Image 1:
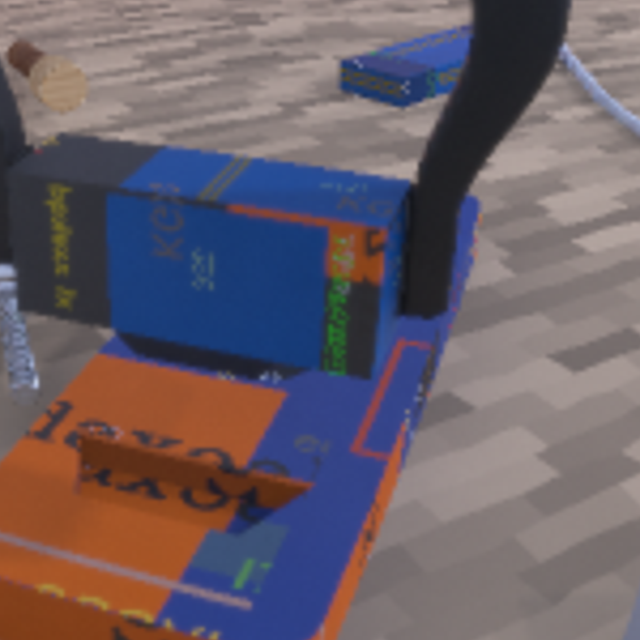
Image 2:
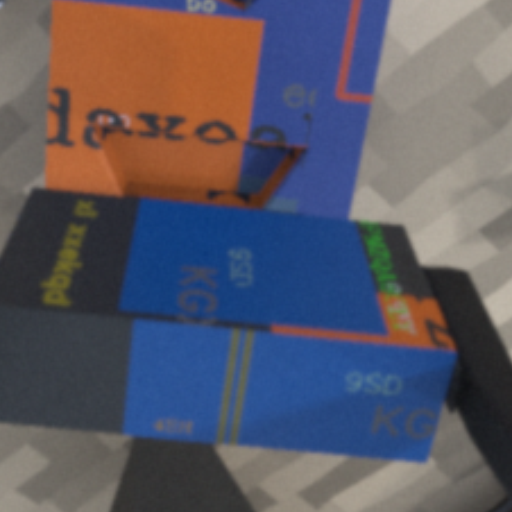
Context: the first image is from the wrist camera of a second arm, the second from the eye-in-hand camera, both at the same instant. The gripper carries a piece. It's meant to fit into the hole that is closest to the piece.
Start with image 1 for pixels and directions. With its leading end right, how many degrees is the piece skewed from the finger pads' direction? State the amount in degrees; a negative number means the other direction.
0
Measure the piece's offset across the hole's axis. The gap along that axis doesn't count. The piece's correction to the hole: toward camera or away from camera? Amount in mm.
Toward camera, 3 mm.
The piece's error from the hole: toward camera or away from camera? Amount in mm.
Away from camera, 3 mm.
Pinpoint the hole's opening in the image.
(173, 484)
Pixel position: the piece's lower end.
(205, 353)
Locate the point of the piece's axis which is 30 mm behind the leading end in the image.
(206, 179)
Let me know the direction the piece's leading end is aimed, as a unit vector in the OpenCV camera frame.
[0.04, 0.88, 0.48]
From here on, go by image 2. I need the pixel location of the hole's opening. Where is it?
(195, 173)
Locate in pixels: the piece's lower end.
(213, 227)
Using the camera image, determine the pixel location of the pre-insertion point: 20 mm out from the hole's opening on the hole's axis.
(190, 237)
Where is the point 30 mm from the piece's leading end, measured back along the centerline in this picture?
(210, 381)
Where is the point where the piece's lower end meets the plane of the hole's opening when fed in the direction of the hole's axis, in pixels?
(215, 153)
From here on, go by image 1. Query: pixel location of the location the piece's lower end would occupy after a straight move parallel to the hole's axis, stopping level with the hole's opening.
(204, 472)
